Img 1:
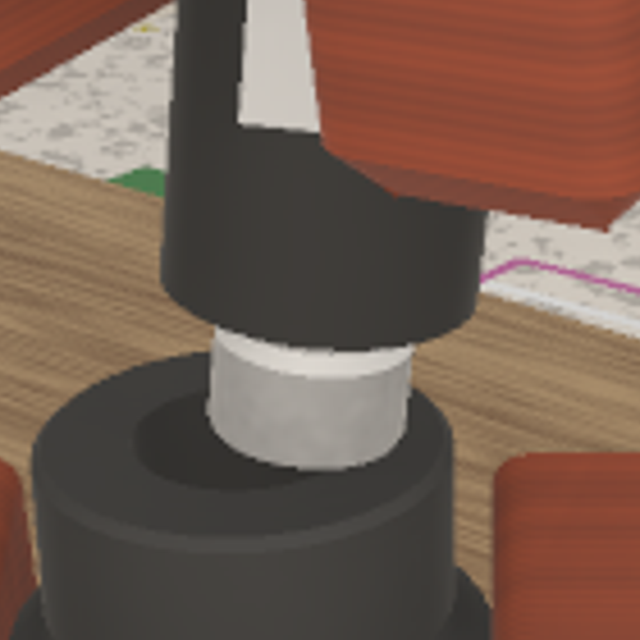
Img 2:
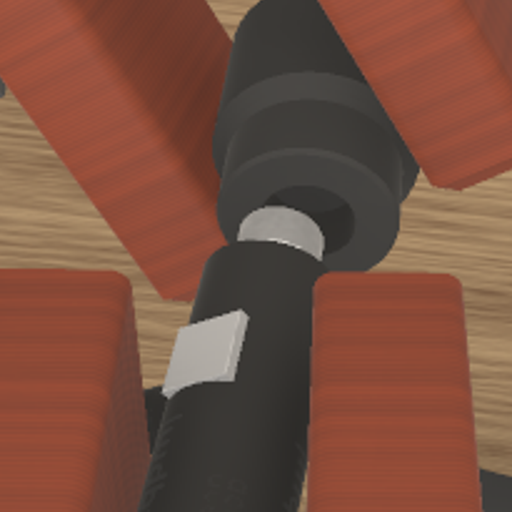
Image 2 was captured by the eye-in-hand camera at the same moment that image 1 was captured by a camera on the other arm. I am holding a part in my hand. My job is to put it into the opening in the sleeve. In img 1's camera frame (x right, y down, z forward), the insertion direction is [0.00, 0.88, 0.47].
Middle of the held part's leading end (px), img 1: [306, 425]
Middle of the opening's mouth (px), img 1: [243, 436]
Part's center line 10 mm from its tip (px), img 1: [329, 171]
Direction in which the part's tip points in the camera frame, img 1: [-0.11, 0.89, 0.44]
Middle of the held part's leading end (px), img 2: [282, 234]
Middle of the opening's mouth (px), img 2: [307, 221]
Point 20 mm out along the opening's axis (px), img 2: [283, 404]
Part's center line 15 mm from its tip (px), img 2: [249, 377]
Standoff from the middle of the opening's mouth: 0.5 mm
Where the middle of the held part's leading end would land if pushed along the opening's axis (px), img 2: [283, 229]
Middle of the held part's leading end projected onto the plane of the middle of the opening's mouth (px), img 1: [306, 438]
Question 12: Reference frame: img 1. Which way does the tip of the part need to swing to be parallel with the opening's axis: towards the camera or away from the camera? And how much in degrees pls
1 degree away
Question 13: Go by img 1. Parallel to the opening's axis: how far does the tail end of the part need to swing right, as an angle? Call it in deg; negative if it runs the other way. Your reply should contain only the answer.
-6
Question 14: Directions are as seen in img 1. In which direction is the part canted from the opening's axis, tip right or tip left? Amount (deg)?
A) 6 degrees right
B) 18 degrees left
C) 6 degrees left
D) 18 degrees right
C
